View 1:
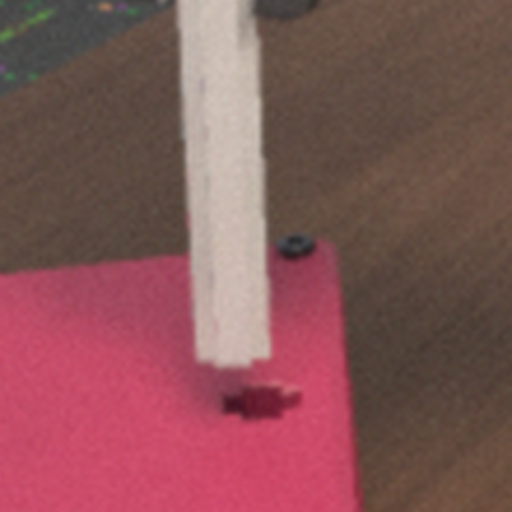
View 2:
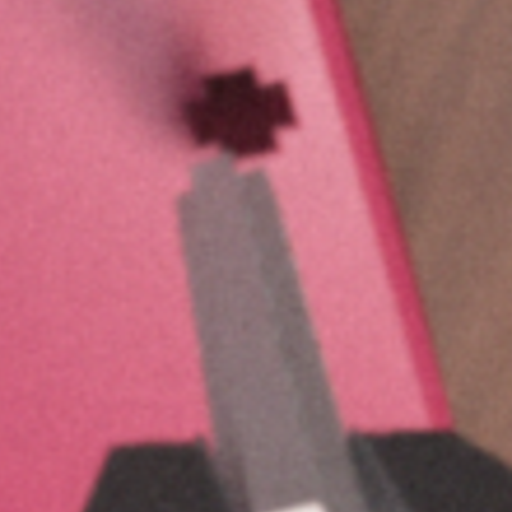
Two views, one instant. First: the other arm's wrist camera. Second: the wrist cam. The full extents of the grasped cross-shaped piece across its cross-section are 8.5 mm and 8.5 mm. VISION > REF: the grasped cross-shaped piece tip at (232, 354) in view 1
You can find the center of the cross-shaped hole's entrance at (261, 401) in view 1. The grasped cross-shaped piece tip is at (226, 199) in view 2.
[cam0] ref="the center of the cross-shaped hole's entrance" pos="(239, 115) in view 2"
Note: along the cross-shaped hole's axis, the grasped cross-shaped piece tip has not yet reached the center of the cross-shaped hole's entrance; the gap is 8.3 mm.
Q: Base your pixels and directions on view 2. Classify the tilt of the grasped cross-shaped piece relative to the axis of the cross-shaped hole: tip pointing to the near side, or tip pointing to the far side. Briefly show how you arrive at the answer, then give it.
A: If it were straight, the grasped cross-shaped piece would be seen about 33° from end-on
It's seen about 26° from end-on
Its back end leans 33 - 26 = 7° to the near side, so its tip points to the far side
Answer: far side

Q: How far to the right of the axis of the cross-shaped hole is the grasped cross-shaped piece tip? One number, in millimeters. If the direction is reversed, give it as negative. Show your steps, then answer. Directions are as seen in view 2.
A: Tip at (226, 199), cross-shaped hole at (239, 115)
Gap along the axis ≈ 8.3 mm
Pushed straight in, it lands at (221, 151)
Its miss has a component of 21.5 px left
Scale that way ≈ 11.12 px/mm
Offset = 21.5 / 11.12 = 1.9 mm
Answer: -1.9

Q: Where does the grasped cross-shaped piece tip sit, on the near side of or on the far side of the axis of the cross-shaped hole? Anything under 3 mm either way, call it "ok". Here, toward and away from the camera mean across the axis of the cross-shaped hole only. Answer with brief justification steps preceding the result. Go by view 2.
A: View 2: tip at (226, 199), cross-shaped hole at (239, 115)
View 1: tip at (232, 354), cross-shaped hole at (261, 401)
Let g be the gap along the axis, d the offset away from view 2's camera, and s the offset to the right in view 2
s ≈ -1.9 mm
In view 2 it looks 7.4 mm out along the axis: 0.51 g + 0.86 d + 0.01 s = 7.4
In view 1 it looks 6.1 mm out along the axis: 0.9 g - 0.43 d - 0.1 s = 6.1
Solving: g = 8.3 mm, d = 3.7 mm
Answer: far side

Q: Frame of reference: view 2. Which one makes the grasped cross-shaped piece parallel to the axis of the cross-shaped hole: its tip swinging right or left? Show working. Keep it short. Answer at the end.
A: Tip at (226, 199)
30 mm back along its center line: (266, 376)
If it were straight, that would be at (246, 416)
The difference has a component of 23.8 px right
At about 13.9 px/mm, that's 23.8 / 13.9 = 1.7 mm
Its back end leans asin(1.7 / 30) = 3° that way, so its tip points left
Answer: right
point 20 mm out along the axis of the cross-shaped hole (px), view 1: (242, 250)
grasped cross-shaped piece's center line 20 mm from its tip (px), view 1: (225, 190)
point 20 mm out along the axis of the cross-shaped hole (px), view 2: (253, 236)
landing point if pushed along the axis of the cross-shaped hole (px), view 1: (240, 416)

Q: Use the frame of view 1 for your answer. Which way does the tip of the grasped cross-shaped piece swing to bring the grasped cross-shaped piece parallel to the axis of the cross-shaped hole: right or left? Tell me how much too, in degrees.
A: 5° right

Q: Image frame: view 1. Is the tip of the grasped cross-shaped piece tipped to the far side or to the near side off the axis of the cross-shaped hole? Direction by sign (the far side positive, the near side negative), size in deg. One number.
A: -6

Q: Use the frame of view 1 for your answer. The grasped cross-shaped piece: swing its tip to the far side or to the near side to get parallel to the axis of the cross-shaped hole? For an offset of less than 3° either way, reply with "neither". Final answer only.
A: far side
